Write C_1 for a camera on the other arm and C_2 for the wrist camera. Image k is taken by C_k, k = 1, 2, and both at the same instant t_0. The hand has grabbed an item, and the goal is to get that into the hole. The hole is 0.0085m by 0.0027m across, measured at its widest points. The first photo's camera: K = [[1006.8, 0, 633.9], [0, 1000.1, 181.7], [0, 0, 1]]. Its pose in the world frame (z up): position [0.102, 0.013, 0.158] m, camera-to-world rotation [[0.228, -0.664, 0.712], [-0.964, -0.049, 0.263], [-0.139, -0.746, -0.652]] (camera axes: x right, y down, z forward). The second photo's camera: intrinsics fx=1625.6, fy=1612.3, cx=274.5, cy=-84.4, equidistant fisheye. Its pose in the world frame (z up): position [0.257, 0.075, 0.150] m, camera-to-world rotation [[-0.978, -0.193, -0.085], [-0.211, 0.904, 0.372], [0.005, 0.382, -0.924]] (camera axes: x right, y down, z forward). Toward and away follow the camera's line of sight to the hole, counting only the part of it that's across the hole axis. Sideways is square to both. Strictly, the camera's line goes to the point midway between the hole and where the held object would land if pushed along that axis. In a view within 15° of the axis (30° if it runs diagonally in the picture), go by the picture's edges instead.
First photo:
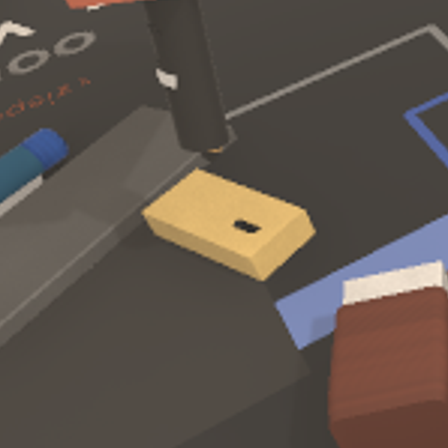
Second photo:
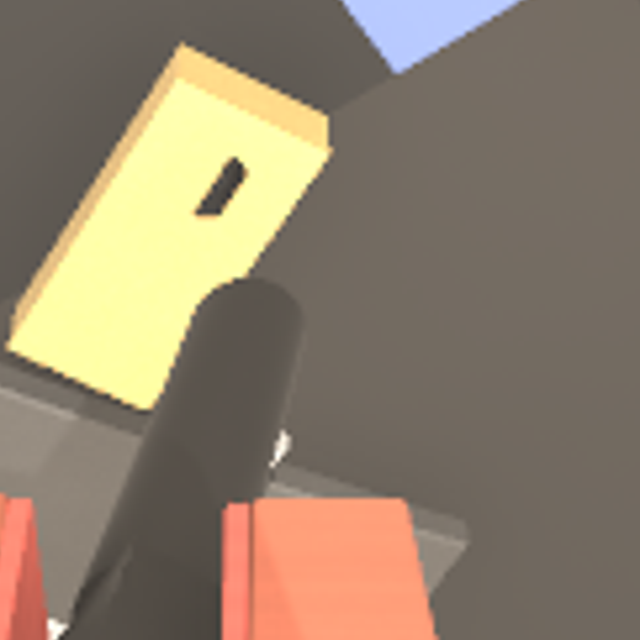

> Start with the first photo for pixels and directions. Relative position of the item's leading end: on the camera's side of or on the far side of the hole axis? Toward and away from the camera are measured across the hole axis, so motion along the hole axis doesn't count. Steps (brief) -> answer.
The first photo: tip at [208, 159], hole at [245, 226]
The second photo: tip at [255, 306], hole at [222, 190]
Let g be the gap along the axis, d the offset away from the first photo's camera, and s the offset to the right in the first photo
s ≈ 0.0 mm
In the first photo it looks 16.6 mm out along the axis: 0.81 g + 0.59 d = 16.6
In the second photo it looks 3.4 mm across the axis (right is positive): -0.79 d - 0.61 s = 3.4
Solving: g = 23.6 mm, d = -4.3 mm
So: Camera's side
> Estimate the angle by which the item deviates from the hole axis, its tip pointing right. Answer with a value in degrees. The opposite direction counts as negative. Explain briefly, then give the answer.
Tip at [208, 159]
30 mm back along its center line: [179, 34]
If it were straight, that would be at [146, 45]
The difference has a component of 34.4 px right
At about 5.33 px/mm, that's 34.4 / 5.33 = 6.5 mm
Its tail end leans asin(6.5 / 30) = 13° that way, so its tip points left
So: -13
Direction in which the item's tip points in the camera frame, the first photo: [-0.03, 0.83, 0.55]
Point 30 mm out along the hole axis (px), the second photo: [214, 370]
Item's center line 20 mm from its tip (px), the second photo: [219, 416]
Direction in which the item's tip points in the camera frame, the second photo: [0.13, -0.22, 0.97]
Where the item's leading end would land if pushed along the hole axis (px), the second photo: [256, 171]
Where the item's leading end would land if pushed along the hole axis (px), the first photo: [251, 236]
